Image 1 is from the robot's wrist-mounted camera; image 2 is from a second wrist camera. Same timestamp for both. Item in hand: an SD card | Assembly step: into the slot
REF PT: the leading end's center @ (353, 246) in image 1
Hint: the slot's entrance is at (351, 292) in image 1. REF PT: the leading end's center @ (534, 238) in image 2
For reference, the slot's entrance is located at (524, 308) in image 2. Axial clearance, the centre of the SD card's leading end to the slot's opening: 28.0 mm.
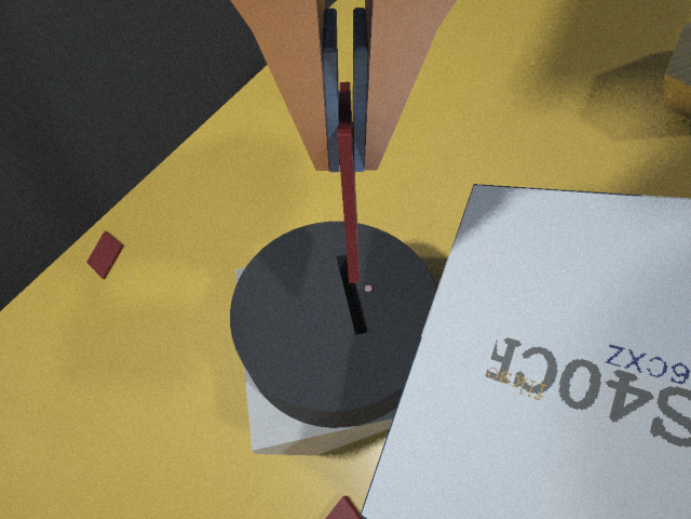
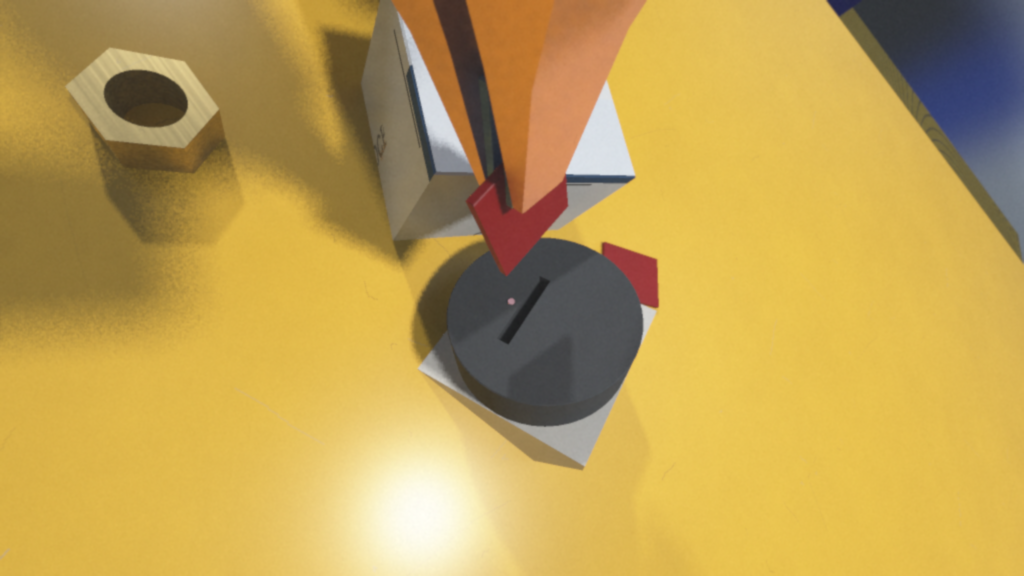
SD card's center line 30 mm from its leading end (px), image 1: (345, 116)
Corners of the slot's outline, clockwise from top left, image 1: (336, 256), (348, 253), (369, 332), (355, 335)
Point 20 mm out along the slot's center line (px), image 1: (352, 252)
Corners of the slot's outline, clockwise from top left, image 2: (539, 275), (550, 280), (508, 344), (496, 338)
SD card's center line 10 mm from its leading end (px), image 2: (529, 218)
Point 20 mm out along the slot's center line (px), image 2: (525, 267)
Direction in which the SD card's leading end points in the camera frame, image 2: [0.15, 0.35, 0.93]
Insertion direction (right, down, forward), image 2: [0.01, 0.57, 0.82]
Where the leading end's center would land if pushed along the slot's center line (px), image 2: (532, 300)
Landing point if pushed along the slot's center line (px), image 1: (352, 303)
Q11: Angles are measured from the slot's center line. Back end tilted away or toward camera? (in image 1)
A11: away
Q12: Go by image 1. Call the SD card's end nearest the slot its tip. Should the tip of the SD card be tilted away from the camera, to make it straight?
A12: Yes
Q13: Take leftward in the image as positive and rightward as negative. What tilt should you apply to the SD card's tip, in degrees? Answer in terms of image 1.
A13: 3°
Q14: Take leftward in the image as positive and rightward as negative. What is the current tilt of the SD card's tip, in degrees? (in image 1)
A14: -3°
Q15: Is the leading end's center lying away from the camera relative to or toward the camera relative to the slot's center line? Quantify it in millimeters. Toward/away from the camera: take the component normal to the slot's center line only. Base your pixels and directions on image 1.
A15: Toward, 3.7 mm
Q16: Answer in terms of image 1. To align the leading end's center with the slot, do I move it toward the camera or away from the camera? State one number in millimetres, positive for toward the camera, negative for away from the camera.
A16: -3.7
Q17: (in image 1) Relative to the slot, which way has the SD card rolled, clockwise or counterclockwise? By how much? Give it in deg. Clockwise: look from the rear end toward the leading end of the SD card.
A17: Clockwise, 12 deg
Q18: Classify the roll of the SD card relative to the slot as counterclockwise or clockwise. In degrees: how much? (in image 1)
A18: Clockwise, 12 deg
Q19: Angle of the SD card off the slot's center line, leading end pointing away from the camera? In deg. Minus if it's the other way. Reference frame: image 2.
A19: 14
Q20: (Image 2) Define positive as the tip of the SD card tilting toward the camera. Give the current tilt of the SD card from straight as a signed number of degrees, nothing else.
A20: -14
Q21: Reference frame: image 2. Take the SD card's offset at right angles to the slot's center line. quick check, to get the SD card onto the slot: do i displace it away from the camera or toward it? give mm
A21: toward the camera, 2.9 mm
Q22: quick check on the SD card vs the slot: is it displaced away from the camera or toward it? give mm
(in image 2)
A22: away from the camera, 2.9 mm
